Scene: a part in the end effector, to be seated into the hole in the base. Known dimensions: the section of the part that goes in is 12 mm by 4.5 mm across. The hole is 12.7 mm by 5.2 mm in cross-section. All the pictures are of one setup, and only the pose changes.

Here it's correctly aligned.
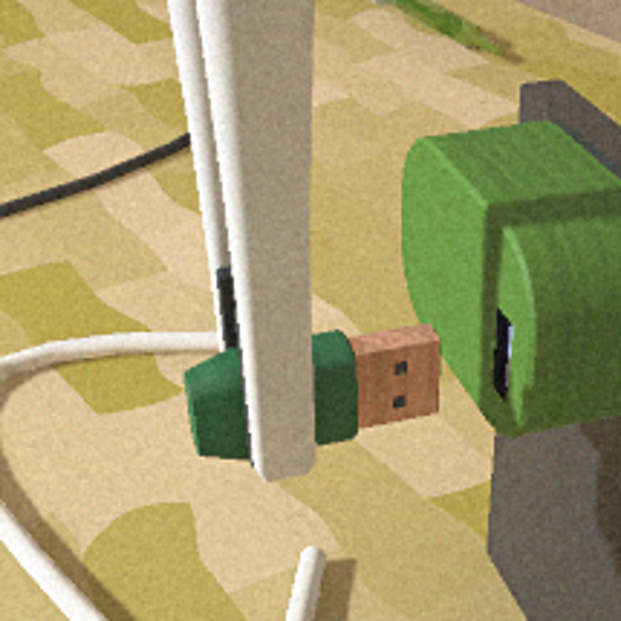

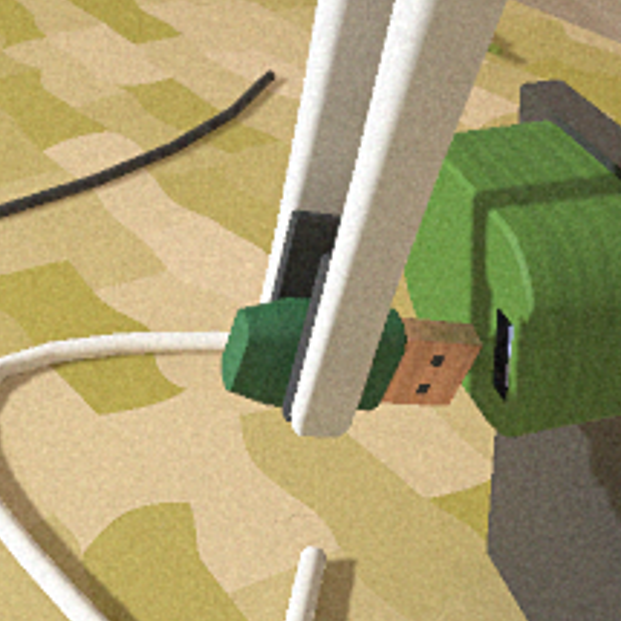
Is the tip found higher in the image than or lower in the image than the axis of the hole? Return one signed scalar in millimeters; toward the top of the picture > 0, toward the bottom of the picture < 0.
0
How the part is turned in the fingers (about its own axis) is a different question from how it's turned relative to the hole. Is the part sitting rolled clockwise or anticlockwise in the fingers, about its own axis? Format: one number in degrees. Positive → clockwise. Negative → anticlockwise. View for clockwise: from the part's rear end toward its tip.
13
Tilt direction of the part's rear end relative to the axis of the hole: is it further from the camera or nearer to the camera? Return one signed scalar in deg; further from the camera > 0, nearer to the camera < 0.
-12
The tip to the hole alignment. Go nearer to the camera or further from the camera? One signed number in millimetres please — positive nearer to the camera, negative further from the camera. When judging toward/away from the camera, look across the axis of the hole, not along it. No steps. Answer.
4
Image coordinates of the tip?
(461, 365)
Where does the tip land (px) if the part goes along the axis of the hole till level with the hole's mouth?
(491, 360)
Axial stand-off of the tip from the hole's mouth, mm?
5 mm

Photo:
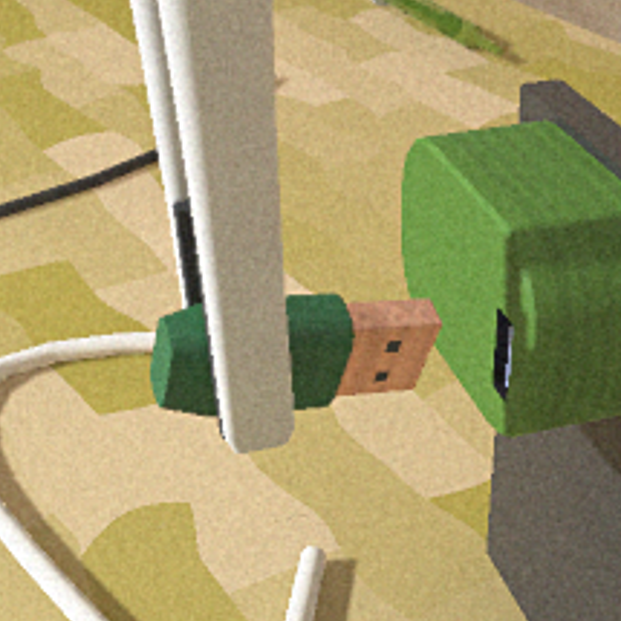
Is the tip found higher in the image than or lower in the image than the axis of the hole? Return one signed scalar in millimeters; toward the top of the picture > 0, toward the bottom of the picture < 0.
3
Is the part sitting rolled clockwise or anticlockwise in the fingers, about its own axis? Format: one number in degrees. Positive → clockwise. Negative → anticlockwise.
21
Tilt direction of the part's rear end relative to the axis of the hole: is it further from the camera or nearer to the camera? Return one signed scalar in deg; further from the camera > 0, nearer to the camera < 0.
-10
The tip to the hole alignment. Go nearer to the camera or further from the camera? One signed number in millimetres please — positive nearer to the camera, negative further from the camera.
-11
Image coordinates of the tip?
(422, 345)
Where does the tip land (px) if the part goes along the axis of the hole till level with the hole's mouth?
(528, 325)
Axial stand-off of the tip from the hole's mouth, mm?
14 mm

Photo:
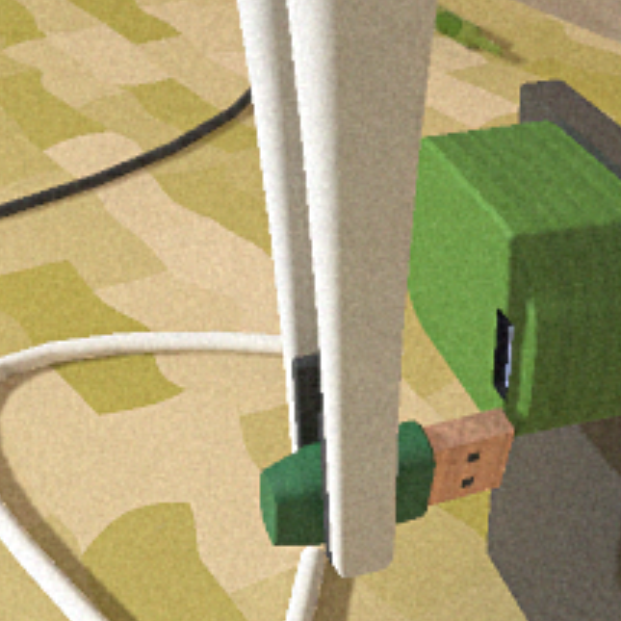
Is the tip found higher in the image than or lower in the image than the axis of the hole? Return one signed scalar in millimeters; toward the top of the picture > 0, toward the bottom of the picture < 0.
-12
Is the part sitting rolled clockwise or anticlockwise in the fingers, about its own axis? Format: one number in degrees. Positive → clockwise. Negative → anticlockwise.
14
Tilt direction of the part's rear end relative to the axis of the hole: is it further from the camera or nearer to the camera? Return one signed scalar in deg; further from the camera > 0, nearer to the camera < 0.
-3
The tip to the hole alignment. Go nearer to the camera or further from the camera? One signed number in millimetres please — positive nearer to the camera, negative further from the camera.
-2
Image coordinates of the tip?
(501, 447)
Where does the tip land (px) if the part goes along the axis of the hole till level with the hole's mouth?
(523, 443)
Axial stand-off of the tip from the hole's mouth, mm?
3 mm
